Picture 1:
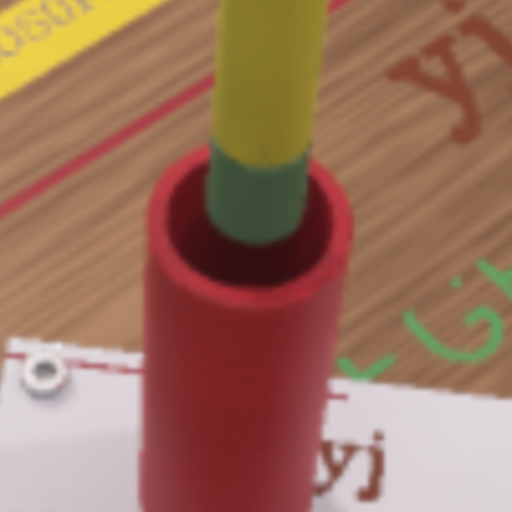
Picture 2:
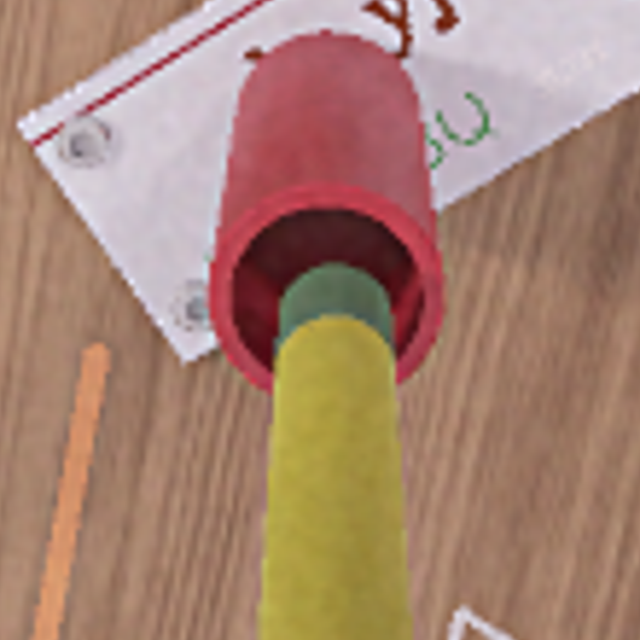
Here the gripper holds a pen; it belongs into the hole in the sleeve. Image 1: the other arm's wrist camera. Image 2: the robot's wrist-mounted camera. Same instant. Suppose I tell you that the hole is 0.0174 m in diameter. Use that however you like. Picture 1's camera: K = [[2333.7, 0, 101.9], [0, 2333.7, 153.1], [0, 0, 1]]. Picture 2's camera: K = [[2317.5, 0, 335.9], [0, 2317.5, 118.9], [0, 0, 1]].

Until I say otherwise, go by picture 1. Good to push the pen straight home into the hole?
Yes. It's lined up and straight, so push it straight in.
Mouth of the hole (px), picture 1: (249, 219)
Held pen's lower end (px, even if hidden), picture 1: (254, 208)
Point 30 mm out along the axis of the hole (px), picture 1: (266, 33)
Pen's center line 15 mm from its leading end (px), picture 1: (263, 118)
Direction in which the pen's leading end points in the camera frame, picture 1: [0.00, 0.59, 0.80]
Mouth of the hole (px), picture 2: (326, 298)
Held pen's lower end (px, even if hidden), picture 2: (335, 314)
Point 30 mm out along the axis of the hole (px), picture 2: (325, 432)
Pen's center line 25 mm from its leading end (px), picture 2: (335, 426)
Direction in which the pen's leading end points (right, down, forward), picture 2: [0.00, -0.27, 0.96]
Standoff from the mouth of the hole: 3 mm
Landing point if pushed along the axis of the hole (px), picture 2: (335, 302)
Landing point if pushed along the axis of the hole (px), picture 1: (253, 225)
